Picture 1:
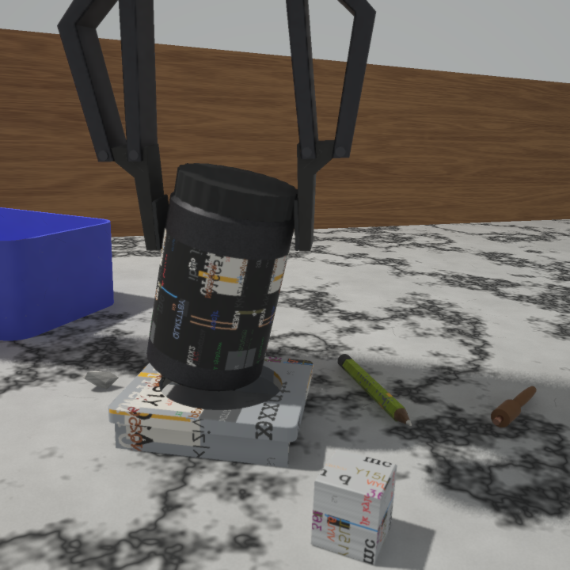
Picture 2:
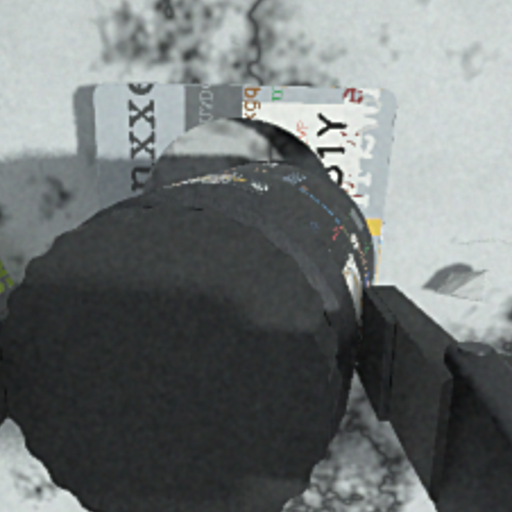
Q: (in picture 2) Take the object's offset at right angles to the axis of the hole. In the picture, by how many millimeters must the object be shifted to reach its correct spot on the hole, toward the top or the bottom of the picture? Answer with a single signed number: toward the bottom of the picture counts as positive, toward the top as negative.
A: -11 mm
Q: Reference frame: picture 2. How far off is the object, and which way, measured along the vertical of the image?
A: 11 mm toward the bottom
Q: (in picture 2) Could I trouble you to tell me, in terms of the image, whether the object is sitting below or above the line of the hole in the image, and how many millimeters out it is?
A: Below, 11 mm
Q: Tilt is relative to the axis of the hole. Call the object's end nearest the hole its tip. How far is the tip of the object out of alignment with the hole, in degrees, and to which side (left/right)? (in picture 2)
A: 11 degrees, right
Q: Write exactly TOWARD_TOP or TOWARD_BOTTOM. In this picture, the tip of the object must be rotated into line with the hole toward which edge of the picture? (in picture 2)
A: TOWARD_TOP
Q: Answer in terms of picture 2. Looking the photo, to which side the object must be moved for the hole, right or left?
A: Left
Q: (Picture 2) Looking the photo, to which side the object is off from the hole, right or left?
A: Right
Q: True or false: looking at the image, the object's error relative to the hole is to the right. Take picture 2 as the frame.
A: True
